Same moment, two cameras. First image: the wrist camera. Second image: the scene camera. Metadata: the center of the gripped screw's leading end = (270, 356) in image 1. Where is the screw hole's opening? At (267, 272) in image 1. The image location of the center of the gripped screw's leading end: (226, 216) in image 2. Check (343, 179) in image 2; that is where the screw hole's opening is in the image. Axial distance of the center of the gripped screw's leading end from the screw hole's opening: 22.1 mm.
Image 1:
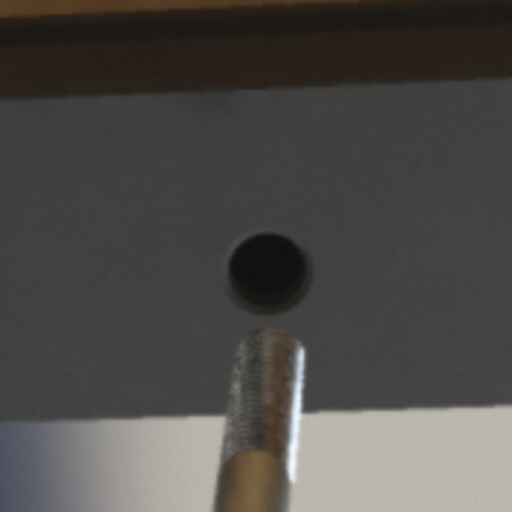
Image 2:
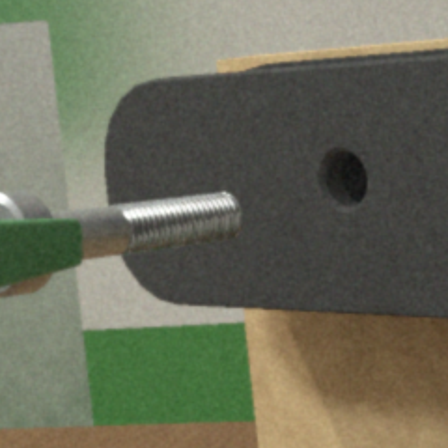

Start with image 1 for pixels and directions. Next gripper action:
Swing the gripped screw's rear end 5° to the right and 4° toward the viewer, pivoting on its tip. Shift the gripped screw 1.4 mm away from the viewer. Then guide it straight in.
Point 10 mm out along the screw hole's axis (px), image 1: (268, 314)
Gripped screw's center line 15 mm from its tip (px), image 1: (258, 448)
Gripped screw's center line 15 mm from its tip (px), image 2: (141, 226)
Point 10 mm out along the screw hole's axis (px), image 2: (291, 190)
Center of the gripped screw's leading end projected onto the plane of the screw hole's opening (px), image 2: (344, 190)
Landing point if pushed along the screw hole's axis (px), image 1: (266, 258)
